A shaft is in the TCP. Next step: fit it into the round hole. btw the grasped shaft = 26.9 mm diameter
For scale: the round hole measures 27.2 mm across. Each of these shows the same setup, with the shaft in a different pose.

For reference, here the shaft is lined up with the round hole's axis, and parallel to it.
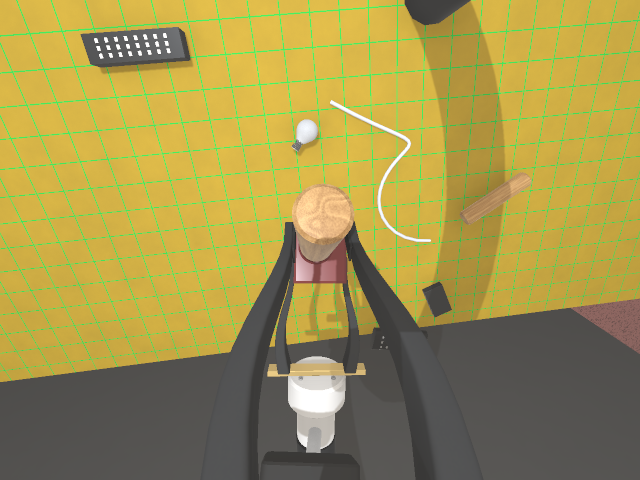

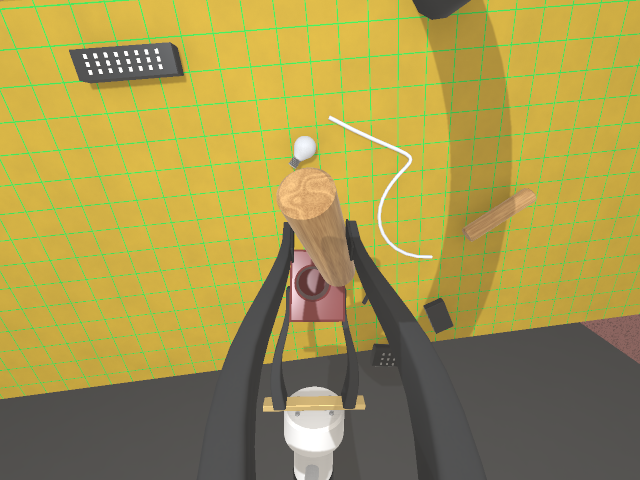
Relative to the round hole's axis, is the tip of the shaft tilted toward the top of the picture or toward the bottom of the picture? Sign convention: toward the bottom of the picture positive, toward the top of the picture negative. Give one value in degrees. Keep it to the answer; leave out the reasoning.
16
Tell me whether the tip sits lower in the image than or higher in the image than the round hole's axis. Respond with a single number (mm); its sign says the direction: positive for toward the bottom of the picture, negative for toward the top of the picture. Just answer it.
-10
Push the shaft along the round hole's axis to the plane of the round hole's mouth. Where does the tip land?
(337, 271)

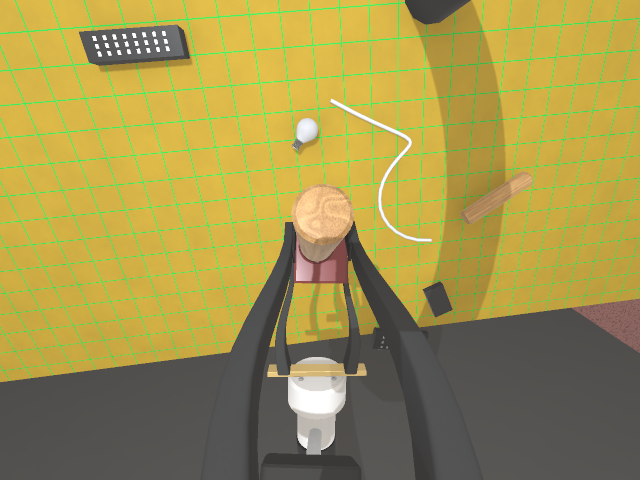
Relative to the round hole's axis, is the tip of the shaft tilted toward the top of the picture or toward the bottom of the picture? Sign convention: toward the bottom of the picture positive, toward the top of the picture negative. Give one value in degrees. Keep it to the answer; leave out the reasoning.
0
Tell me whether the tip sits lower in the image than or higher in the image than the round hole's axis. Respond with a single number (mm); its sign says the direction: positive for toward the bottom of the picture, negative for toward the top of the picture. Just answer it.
0
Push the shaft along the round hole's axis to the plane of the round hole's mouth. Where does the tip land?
(316, 246)

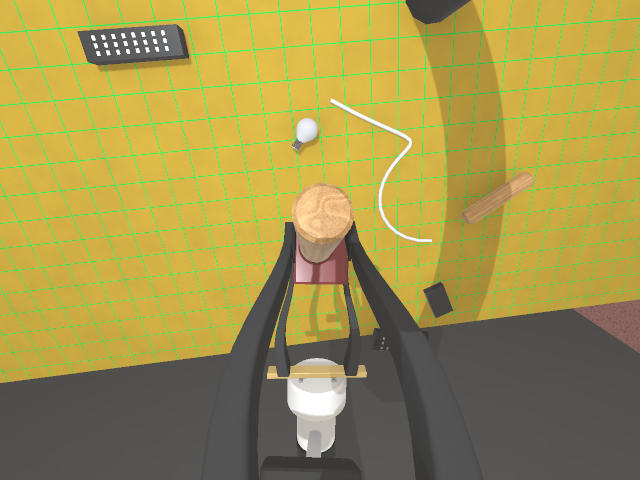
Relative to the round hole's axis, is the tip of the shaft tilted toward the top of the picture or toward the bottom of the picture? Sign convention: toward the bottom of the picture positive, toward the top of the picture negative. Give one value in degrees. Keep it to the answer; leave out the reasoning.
1
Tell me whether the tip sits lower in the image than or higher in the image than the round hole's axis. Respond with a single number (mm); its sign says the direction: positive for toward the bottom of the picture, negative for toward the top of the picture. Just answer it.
0
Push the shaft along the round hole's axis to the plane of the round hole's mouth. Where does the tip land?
(316, 247)

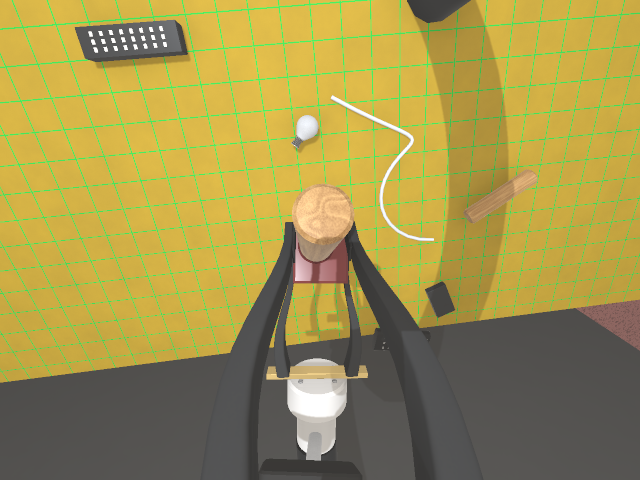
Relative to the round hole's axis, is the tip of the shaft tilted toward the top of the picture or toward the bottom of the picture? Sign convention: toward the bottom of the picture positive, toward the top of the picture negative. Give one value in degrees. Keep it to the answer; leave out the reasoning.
0
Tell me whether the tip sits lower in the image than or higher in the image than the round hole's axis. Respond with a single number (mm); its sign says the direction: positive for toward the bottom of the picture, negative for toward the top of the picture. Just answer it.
0
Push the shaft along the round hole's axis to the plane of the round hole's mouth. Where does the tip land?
(316, 245)

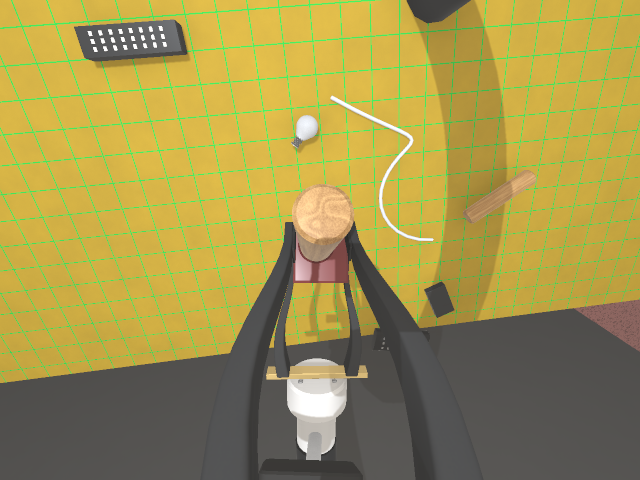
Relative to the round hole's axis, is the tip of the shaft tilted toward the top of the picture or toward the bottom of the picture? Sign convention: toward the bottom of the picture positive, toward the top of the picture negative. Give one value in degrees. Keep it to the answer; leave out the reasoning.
0
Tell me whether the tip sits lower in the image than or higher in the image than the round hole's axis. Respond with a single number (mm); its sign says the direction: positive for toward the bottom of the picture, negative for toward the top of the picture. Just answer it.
0
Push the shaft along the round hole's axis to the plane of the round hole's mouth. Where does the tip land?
(316, 245)

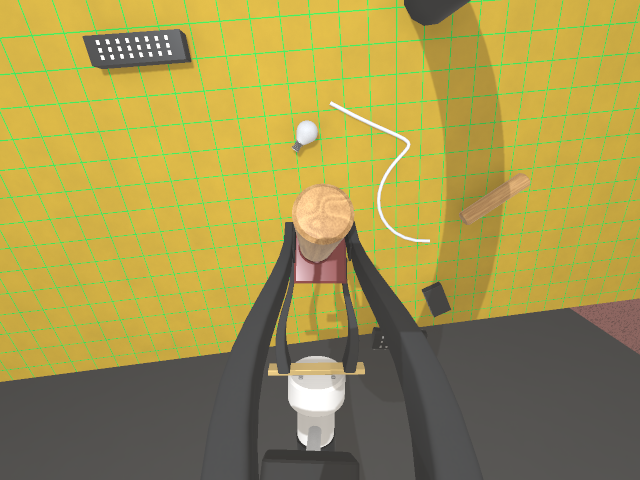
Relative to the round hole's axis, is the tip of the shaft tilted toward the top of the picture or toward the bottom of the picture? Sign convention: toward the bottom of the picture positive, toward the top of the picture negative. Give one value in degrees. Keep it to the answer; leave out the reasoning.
0
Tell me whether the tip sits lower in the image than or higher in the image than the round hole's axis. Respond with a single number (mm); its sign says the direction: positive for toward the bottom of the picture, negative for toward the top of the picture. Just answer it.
0
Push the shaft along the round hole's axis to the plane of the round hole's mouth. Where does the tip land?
(315, 247)

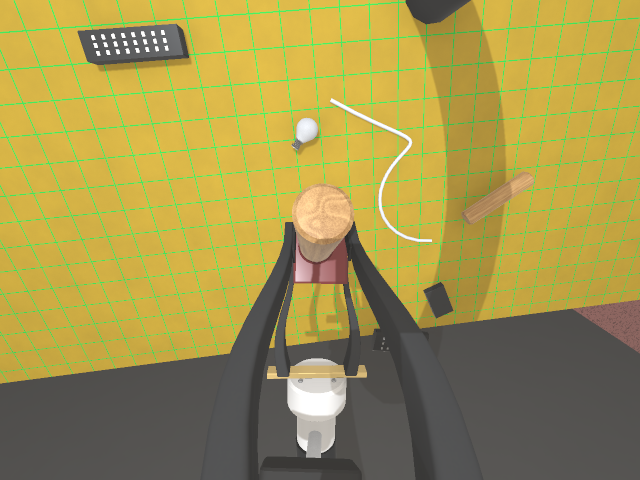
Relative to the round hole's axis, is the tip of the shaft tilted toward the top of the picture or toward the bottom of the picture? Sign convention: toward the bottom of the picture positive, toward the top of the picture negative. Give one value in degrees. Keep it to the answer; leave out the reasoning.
0
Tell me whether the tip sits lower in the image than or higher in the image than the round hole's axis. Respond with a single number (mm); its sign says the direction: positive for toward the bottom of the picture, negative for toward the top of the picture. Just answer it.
0
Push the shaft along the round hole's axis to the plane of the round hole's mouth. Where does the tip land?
(316, 246)
